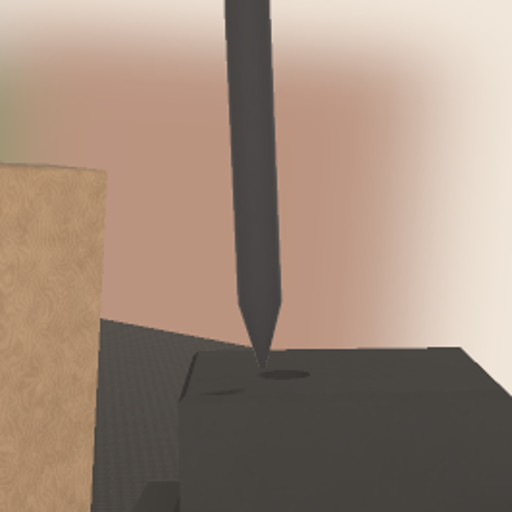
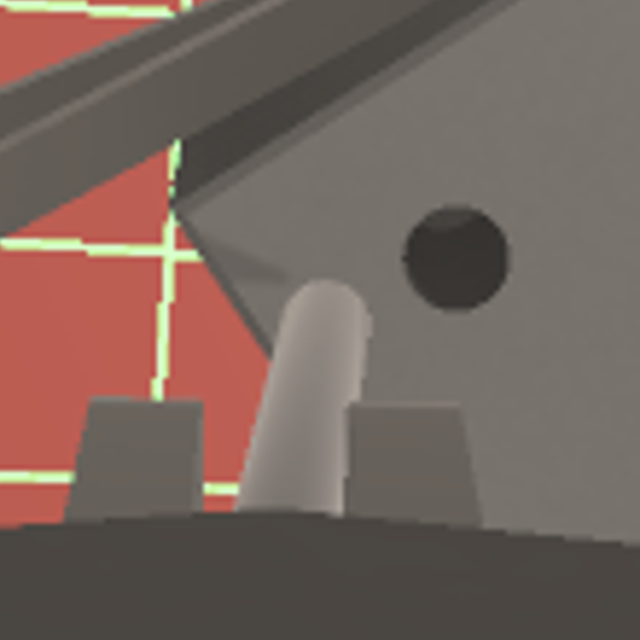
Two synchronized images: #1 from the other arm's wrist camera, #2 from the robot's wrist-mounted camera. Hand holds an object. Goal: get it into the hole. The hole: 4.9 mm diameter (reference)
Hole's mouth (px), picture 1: x=283, y=374
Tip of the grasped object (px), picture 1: x=262, y=367
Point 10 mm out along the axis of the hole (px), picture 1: x=282, y=267
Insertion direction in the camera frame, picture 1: [0.00, 0.99, 0.13]
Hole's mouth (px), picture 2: x=456, y=258
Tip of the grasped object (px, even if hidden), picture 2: x=330, y=297
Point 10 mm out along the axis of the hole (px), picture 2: x=465, y=303
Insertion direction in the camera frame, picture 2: [0.00, -0.12, 0.99]
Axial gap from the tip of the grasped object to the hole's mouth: 2 mm
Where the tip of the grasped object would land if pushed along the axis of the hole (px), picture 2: x=330, y=289
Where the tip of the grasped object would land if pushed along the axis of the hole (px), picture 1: x=262, y=386
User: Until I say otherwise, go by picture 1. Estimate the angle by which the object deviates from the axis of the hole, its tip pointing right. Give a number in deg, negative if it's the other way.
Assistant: +2
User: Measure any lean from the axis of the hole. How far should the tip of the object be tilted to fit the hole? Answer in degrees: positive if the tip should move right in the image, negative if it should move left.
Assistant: -2°
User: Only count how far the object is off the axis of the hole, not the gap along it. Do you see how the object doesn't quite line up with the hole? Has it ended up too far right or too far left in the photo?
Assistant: It's ended up too far left.
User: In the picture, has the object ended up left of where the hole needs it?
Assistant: Yes
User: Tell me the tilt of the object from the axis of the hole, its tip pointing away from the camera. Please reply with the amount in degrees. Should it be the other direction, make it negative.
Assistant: +2
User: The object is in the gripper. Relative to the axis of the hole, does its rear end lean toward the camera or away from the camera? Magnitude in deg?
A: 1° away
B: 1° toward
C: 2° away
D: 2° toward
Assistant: D
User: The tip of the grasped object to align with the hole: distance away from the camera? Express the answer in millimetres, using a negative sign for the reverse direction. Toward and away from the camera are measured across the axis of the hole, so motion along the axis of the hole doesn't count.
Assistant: +6
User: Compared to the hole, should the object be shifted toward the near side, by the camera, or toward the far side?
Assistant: Toward the far side, 6 mm.
